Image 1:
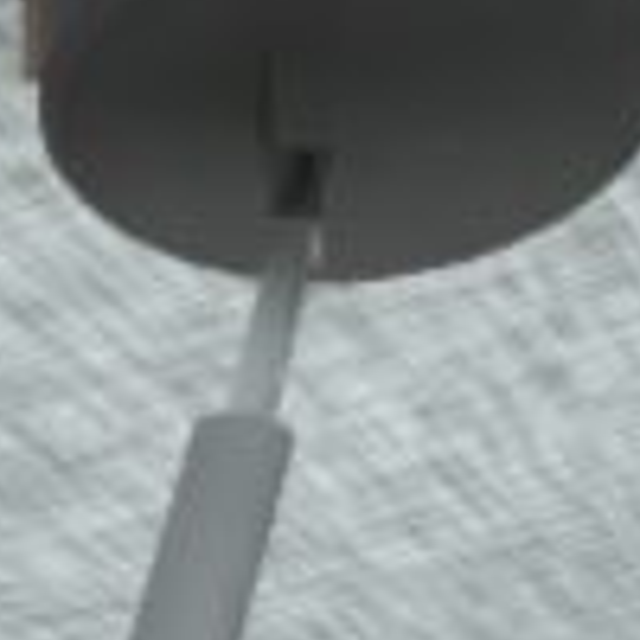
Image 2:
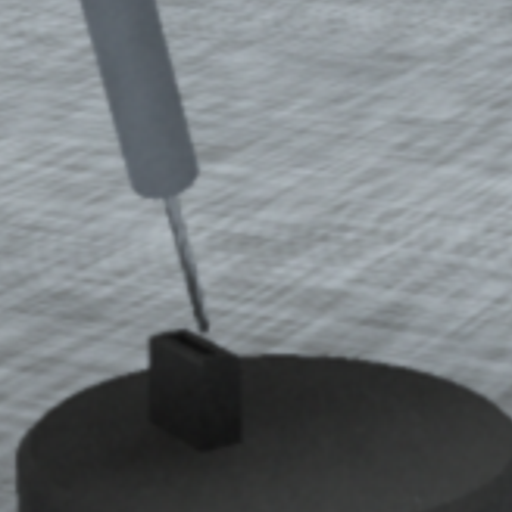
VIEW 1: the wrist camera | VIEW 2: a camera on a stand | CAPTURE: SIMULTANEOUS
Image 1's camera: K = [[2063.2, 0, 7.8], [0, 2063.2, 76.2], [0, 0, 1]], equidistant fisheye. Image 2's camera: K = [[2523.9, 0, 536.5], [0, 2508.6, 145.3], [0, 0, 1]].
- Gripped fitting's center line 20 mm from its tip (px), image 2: (155, 141)
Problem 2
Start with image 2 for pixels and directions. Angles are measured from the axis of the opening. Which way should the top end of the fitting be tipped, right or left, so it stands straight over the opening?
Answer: It should be tipped right.
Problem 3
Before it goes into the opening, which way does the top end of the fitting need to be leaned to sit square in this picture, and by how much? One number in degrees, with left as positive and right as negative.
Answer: -12°
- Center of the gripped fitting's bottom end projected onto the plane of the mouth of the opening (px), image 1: (293, 199)
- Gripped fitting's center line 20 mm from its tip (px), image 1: (229, 484)
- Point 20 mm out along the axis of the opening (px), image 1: (323, 423)
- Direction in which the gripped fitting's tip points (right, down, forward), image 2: [0.16, 0.86, 0.48]
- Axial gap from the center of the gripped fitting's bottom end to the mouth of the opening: 3.5 mm
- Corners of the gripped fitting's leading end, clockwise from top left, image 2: (193, 300), (205, 297), (211, 333), (199, 335)
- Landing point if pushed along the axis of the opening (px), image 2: (202, 350)
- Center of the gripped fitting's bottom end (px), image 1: (296, 239)
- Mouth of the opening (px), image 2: (194, 343)
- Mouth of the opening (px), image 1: (300, 182)
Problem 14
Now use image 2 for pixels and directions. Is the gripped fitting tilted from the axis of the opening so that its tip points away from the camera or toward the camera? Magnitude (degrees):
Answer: Away, 13°
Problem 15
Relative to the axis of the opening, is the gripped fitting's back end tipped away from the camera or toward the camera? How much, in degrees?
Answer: Toward, 13°
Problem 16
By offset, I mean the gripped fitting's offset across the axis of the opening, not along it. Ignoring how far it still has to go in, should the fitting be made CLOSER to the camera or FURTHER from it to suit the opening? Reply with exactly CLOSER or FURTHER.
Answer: FURTHER
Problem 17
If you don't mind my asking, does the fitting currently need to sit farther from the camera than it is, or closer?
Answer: farther
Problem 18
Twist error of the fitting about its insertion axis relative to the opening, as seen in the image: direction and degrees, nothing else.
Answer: clockwise 28°
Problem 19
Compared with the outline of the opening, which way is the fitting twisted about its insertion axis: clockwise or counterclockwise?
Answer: It's twisted clockwise.
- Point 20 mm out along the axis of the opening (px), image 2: (192, 149)
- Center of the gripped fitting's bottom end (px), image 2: (202, 316)
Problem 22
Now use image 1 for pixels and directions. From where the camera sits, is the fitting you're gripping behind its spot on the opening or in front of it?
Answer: Behind
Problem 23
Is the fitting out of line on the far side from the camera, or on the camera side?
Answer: On the far side from the camera, 2.1 mm.
